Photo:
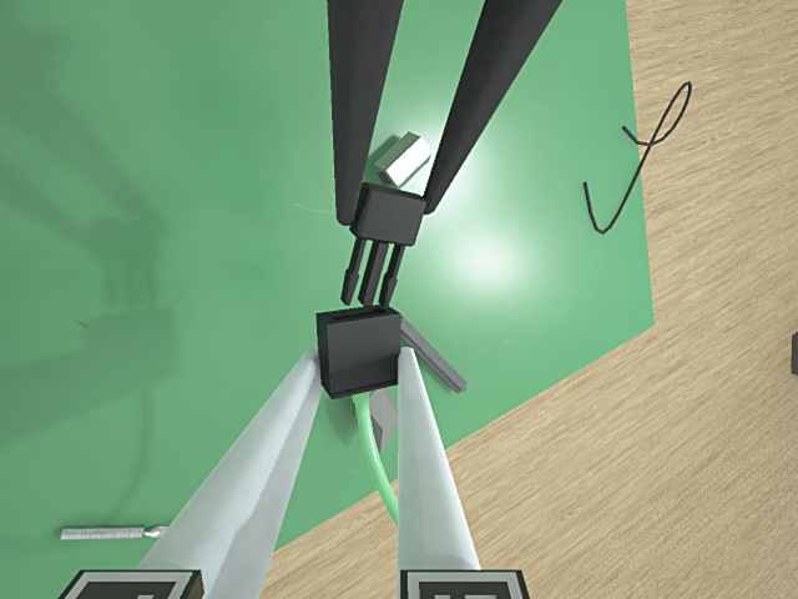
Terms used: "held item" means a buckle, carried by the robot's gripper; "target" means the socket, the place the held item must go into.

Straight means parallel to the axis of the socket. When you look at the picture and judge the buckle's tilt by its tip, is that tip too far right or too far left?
The tip is too far left.

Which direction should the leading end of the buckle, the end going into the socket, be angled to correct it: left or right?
right

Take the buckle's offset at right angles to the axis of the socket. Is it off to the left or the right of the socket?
right

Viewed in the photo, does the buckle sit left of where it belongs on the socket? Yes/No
No

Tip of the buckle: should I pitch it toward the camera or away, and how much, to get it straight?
Toward, 5°

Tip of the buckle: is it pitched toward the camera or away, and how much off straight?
Away, 5°

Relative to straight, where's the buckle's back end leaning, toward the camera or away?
It's leaning toward the camera.
